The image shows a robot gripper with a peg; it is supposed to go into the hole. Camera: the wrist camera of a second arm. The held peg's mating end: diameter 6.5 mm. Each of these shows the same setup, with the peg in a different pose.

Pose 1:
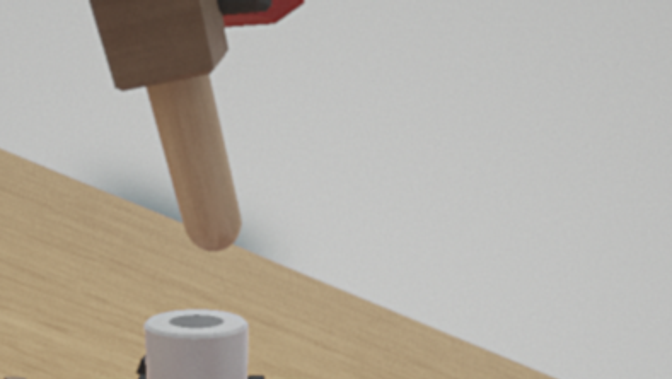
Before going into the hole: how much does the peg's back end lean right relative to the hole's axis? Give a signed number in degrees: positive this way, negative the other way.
-13
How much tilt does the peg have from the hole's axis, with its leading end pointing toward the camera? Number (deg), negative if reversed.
-12
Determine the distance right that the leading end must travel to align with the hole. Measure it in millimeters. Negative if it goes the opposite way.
-2.9
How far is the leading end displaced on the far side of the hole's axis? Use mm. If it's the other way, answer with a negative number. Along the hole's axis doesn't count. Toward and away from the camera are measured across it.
-2.4
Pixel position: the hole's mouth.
[196, 321]

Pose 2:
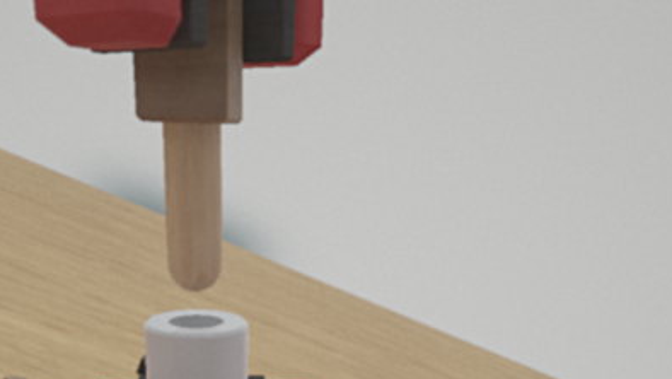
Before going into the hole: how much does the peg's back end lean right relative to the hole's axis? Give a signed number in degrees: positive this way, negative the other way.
0
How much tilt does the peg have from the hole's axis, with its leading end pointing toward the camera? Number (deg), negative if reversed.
0
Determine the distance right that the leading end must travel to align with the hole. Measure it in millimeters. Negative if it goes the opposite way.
0.0
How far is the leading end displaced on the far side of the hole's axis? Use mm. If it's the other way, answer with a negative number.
0.0
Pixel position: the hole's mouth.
[196, 321]

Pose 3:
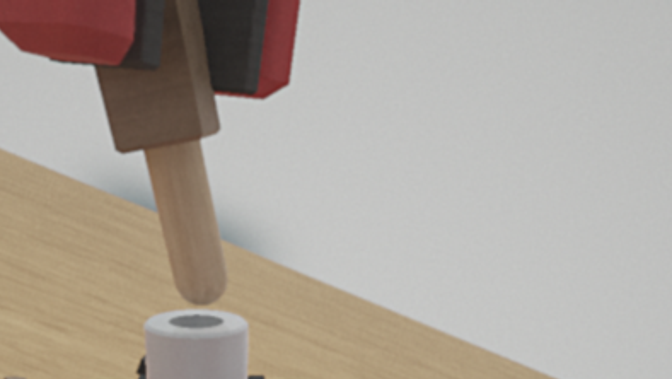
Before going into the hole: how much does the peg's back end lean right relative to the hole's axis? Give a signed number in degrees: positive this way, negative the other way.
-11
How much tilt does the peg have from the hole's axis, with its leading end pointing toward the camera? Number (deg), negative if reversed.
-1
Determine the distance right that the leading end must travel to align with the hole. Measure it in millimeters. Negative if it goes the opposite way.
-1.3
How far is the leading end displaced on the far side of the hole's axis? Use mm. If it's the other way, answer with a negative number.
0.7
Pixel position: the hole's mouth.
[196, 321]

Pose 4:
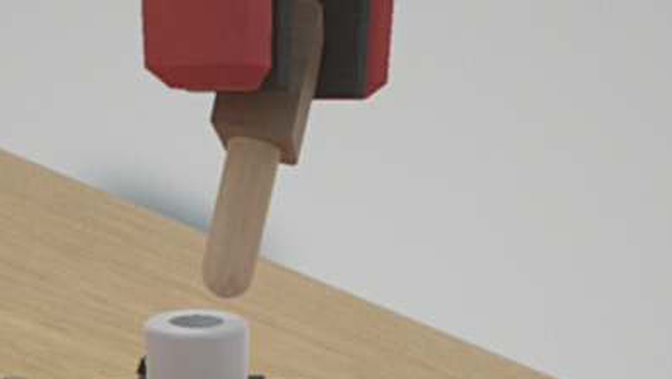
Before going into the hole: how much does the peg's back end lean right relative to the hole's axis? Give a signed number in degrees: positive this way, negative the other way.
13
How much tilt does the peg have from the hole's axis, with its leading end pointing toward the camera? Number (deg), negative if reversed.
17
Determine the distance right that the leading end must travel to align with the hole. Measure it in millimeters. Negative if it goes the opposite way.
-3.2
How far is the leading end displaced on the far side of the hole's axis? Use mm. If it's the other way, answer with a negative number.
1.5
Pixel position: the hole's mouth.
[196, 321]

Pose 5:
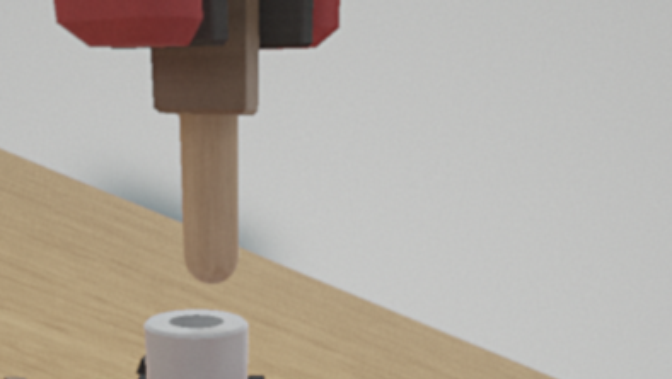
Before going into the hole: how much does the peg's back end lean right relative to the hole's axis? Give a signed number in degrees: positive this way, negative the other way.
0
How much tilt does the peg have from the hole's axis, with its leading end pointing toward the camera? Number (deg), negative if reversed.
0
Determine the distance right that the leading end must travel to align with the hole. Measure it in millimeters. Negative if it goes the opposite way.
-2.0
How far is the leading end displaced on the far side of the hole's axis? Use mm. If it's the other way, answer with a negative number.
0.0
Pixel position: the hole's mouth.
[196, 321]
